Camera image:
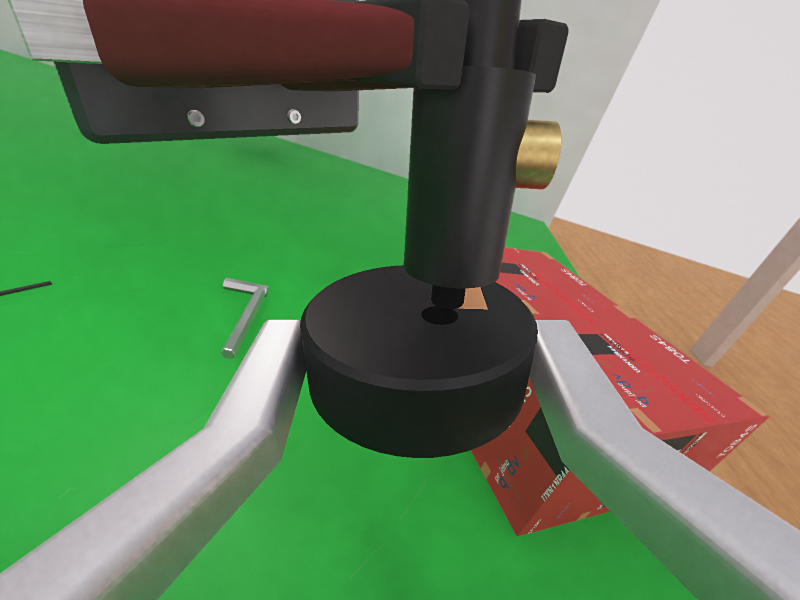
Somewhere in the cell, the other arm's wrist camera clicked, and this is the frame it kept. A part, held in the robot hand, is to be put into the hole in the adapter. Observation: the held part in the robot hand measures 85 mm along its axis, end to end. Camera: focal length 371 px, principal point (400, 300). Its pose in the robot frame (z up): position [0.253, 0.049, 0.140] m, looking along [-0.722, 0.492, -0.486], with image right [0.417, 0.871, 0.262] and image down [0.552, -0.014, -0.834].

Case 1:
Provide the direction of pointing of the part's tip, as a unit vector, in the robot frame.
[0.15, 0.16, -0.97]
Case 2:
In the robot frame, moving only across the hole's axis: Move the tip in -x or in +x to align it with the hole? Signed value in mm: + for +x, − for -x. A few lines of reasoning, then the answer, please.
Move right ≈ -1.3 mm, along [0.54, 0.80, 0.26]
Move away from the camera ≈ -1.2 mm, along [-0.83, 0.56, 0.00]
x: -1.3 × 0.54 + -1.2 × -0.83 = 0.3 mm
Answer: 0.3
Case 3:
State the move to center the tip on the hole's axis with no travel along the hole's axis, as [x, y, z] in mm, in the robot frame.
[0.3, -1.7, -0.3]
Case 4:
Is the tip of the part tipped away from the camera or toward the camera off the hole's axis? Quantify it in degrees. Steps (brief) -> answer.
If it were straight, the part would be seen about 62° from end-on
It's seen about 64° from end-on
Its tail end leans 64 - 62 = 2° away from the camera, so its tip points toward the camera
Answer: Toward, 2 degrees
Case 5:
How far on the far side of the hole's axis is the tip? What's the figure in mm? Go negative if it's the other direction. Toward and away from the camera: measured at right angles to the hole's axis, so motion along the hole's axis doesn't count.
1.2
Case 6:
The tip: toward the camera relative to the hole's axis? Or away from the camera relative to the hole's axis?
Away
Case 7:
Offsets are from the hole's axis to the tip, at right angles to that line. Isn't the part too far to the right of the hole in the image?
Yes
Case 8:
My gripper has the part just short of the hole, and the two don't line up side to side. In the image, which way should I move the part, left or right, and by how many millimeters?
Left, 1.3 mm
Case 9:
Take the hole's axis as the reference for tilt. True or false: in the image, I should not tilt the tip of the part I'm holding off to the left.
True
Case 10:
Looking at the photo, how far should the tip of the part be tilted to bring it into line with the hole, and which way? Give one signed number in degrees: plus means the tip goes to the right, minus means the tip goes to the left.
2°
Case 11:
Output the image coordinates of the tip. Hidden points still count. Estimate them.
(447, 301)
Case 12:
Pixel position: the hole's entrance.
(439, 315)
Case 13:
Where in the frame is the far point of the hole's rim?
(440, 306)
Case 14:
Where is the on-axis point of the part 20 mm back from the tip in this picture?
(459, 200)
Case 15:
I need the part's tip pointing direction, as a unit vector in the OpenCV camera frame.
[-0.05, 0.89, 0.44]
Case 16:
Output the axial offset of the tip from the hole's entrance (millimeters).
2.4 mm
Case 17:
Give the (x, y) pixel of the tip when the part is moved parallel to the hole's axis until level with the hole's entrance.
(446, 312)
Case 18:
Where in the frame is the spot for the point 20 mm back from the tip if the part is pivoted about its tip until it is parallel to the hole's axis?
(454, 201)
